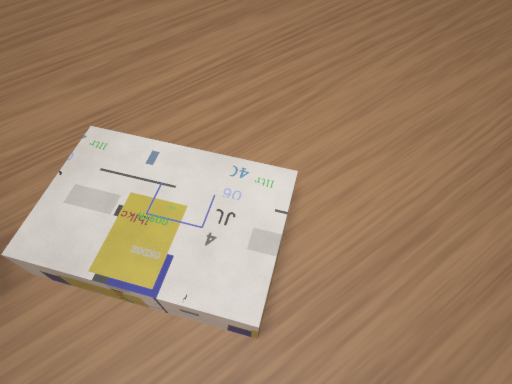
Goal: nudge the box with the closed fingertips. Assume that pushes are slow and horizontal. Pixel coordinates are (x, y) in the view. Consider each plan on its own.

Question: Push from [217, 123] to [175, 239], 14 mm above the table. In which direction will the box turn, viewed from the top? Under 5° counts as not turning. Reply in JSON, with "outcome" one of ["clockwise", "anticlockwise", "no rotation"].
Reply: {"outcome": "clockwise"}

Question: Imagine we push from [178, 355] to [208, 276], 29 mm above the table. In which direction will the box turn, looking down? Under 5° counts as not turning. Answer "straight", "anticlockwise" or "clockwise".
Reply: anticlockwise

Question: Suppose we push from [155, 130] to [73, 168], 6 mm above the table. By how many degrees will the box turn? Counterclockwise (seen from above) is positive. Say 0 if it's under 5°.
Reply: 24

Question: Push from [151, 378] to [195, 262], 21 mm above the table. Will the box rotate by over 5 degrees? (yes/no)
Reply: yes

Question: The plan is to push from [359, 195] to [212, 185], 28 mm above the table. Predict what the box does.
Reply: It slides, and turns counterclockwise by about 15° (seen from above).
